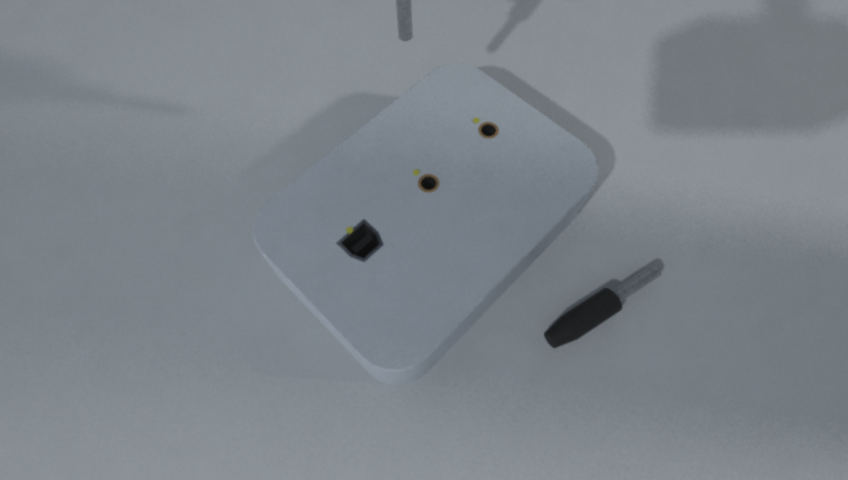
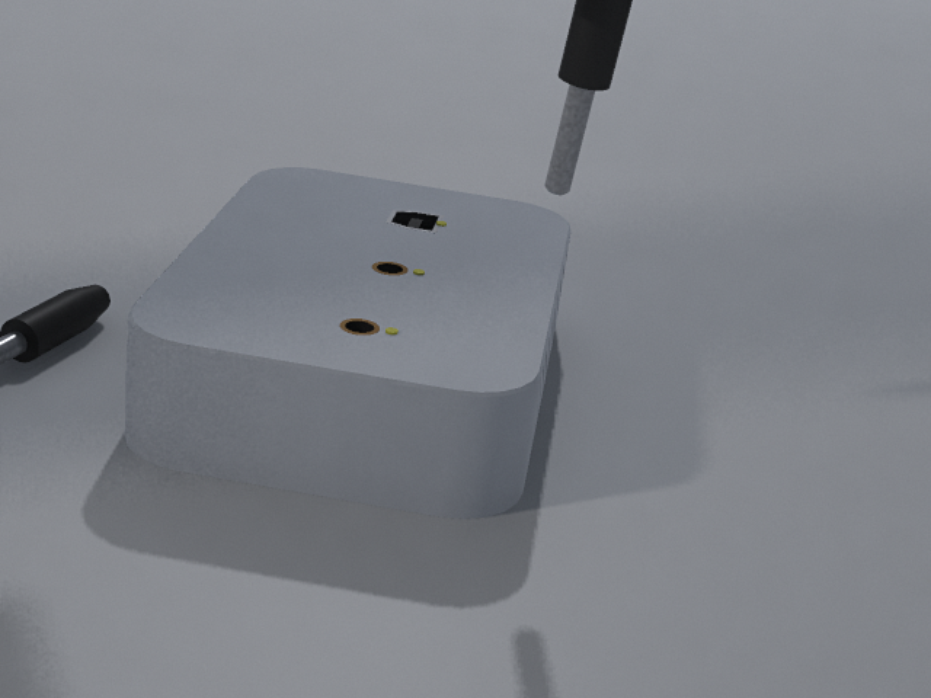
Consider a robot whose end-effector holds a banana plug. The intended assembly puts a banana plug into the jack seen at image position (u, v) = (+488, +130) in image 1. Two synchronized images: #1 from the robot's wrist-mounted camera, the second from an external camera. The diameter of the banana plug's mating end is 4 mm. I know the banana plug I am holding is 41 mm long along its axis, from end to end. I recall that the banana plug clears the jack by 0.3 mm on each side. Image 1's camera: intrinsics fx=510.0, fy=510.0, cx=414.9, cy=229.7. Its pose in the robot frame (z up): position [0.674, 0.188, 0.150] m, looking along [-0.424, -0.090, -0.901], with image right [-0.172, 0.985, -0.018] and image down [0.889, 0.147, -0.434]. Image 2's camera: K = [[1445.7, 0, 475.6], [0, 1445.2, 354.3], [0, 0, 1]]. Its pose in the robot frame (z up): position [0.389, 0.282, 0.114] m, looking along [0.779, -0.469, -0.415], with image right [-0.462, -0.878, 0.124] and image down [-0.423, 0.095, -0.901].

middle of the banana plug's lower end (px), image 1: [405, 38]
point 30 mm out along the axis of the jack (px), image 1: [501, 58]
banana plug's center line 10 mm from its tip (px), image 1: [403, 5]
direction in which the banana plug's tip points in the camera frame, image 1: [0.03, 0.53, 0.85]
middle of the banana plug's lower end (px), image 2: [556, 191]
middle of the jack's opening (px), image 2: [359, 326]
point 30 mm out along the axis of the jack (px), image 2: [378, 143]
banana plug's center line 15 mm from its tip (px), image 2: [579, 99]
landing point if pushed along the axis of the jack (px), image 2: [533, 335]
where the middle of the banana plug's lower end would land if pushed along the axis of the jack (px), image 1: [408, 97]
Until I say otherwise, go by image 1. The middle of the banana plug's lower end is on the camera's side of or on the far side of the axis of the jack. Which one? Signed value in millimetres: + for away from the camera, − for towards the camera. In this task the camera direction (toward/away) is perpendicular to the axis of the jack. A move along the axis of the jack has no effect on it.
11.4
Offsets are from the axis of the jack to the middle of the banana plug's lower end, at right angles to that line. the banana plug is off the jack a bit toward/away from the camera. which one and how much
away, 11.4 mm
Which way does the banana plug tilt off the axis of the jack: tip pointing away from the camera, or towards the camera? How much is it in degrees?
6.1° towards
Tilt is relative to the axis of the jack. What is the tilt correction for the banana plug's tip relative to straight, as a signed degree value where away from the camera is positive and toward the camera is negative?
+6.1°
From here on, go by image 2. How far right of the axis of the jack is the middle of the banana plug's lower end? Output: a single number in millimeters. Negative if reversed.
27.6
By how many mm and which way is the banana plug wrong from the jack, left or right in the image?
27.6 mm right
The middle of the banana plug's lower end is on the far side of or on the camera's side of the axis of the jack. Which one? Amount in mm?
5.5 mm to the far side
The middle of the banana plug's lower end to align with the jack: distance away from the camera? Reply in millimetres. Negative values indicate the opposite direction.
-5.5
